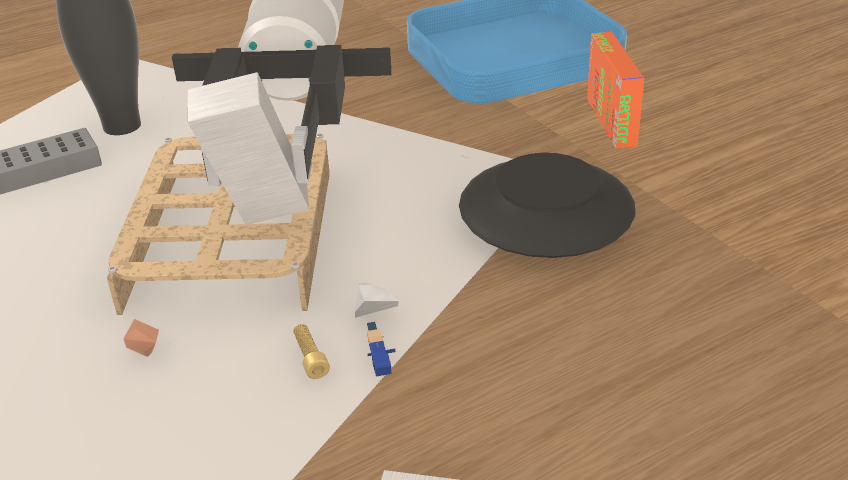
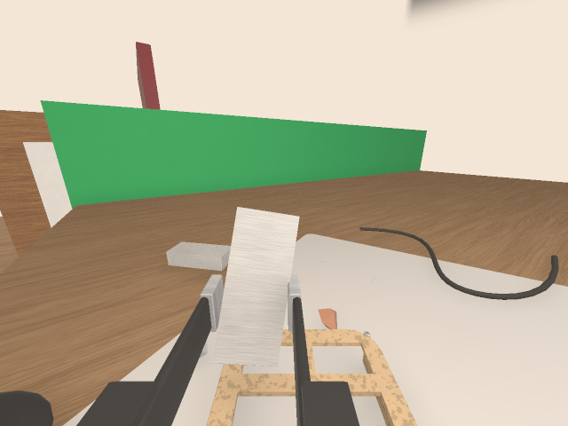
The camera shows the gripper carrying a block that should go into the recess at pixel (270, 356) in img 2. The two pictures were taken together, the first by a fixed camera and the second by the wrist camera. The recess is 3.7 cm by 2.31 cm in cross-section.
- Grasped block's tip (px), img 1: (276, 202)
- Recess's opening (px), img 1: (252, 246)
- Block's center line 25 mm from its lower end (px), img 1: (262, 174)
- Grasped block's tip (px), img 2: (246, 353)
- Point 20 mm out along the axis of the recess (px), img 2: (270, 333)
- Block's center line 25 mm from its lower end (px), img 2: (252, 311)
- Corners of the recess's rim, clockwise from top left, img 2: (246, 342), (296, 342), (298, 373), (241, 373)
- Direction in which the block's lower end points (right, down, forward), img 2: [-0.15, 0.99, -0.05]
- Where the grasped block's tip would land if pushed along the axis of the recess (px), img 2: (247, 377)
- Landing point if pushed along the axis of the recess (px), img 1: (280, 231)
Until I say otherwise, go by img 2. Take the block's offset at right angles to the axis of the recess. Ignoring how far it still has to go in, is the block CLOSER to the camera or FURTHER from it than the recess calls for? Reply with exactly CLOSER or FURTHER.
CLOSER
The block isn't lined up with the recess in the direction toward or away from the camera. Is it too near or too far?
Too near
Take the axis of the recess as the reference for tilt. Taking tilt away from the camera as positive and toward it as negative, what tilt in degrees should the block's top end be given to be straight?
-18°
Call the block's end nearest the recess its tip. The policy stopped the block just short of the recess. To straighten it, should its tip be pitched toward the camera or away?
Its tip should be pitched away from the camera.
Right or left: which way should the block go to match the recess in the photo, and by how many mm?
Right, 15.8 mm
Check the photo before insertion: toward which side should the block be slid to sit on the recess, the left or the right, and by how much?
The right, 15.8 mm
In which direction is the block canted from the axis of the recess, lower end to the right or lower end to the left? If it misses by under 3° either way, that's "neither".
Left
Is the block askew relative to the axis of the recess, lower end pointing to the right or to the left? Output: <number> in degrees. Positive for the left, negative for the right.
+11
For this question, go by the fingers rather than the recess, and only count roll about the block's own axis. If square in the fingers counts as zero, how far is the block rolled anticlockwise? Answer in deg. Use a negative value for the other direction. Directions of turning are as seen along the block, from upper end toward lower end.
+9
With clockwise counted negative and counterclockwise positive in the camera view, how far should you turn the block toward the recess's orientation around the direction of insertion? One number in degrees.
-7°
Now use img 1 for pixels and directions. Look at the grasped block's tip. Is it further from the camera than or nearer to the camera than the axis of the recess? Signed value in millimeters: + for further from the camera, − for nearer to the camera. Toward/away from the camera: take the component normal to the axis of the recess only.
+10.7
